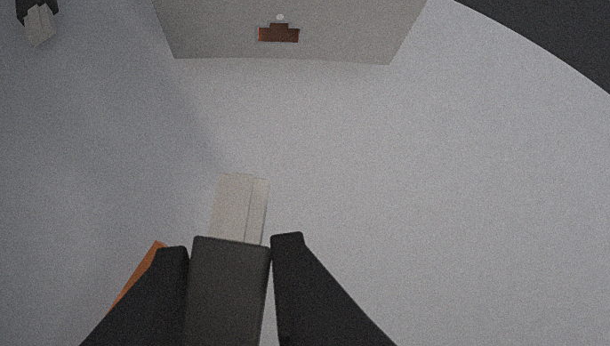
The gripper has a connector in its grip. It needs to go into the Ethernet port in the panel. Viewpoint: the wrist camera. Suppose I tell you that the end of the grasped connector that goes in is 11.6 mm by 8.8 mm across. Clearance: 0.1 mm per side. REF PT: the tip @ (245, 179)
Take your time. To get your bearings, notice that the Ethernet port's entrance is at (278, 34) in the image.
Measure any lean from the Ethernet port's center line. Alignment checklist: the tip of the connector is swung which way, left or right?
right

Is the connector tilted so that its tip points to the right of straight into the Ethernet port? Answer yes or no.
yes

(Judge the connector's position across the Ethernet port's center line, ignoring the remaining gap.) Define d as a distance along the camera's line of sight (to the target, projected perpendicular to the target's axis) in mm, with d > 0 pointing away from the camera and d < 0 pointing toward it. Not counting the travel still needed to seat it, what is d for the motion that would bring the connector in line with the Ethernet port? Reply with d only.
2

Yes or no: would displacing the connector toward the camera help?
No

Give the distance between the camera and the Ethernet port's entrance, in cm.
10.3 cm

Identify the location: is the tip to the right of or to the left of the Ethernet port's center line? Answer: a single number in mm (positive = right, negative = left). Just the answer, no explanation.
-7

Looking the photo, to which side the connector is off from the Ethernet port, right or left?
Left

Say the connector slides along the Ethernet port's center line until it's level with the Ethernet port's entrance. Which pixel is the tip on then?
(253, 30)

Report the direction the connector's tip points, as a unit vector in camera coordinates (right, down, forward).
[0.14, -0.96, 0.23]

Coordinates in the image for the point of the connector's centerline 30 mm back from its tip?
(225, 306)

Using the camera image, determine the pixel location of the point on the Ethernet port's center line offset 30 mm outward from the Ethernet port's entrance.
(276, 130)

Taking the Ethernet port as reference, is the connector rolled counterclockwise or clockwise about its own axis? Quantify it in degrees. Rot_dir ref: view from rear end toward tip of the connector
Counterclockwise, 3.2°

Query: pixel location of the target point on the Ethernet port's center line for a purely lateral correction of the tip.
(276, 181)

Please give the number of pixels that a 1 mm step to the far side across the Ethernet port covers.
2.1

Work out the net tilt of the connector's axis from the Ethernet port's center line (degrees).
8.0°
